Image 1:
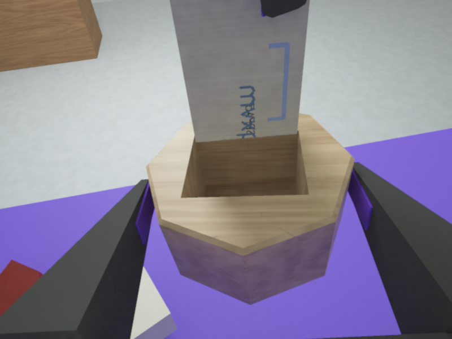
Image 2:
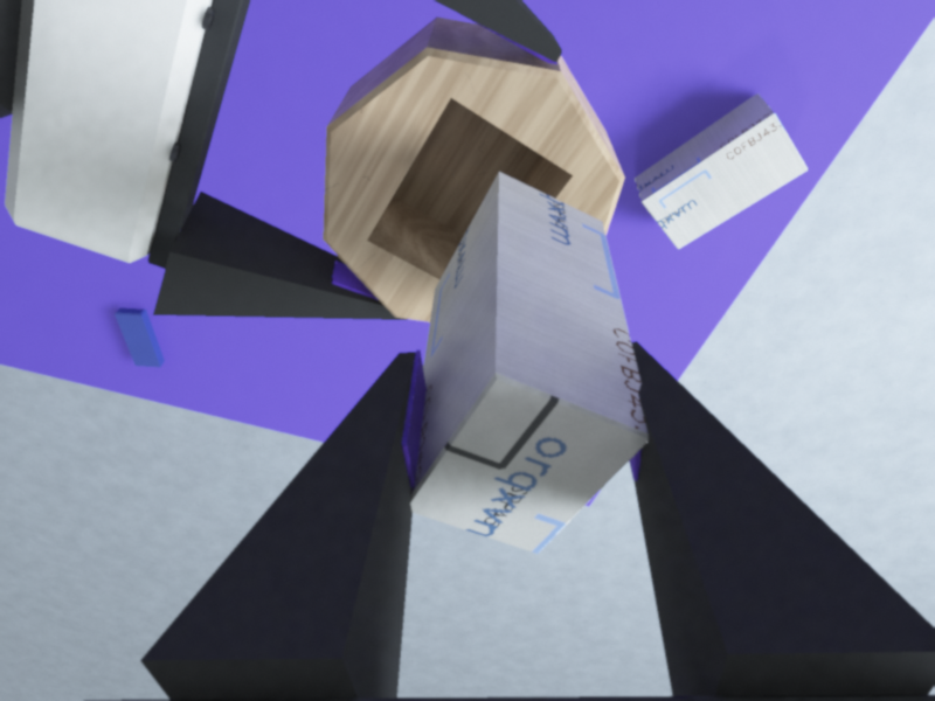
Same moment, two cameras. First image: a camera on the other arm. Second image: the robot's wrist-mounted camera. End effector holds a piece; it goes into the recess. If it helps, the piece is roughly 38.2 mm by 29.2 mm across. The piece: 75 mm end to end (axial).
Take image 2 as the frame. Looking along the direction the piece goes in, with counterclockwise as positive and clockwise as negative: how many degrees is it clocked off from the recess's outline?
6°
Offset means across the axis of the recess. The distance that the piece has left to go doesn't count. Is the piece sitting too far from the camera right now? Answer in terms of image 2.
Yes
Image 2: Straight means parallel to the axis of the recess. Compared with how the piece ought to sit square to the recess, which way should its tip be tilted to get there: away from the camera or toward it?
Away from the camera
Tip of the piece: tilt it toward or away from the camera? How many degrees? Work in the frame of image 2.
Away, 2°
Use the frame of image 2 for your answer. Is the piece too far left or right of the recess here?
right
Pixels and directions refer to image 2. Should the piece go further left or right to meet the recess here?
left
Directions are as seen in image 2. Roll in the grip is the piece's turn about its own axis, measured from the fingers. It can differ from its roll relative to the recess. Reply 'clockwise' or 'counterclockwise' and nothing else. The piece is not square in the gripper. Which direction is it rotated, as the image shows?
clockwise
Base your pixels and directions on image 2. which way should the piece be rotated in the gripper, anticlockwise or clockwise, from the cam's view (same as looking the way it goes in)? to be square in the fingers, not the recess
anticlockwise
